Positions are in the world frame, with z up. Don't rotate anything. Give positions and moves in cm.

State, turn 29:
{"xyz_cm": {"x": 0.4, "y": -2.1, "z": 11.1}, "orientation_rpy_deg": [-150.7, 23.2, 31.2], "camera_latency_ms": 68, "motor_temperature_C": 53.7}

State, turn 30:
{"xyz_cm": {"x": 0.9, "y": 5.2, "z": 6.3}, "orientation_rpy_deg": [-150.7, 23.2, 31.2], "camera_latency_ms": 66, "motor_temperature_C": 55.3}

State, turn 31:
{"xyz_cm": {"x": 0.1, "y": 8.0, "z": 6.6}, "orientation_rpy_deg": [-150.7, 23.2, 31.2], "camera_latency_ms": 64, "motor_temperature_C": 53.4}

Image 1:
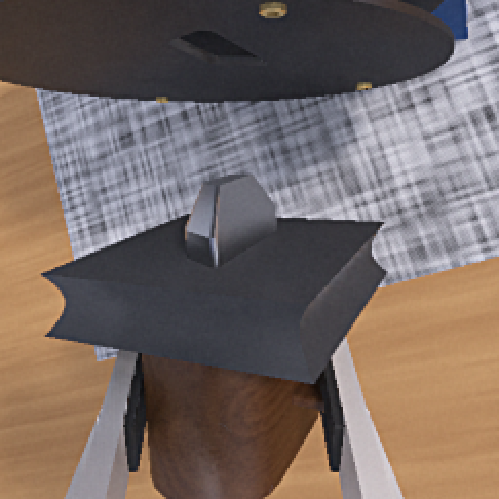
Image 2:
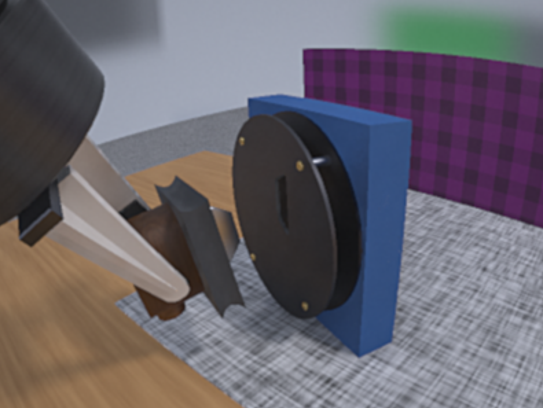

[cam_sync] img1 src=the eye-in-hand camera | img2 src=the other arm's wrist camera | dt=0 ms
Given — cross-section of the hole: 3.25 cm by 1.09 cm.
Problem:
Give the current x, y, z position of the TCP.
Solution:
{"x": 0.1, "y": 8.0, "z": 6.6}
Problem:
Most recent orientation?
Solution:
[-150.7, 23.2, 31.2]
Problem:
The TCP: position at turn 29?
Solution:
{"x": 0.4, "y": -2.1, "z": 11.1}
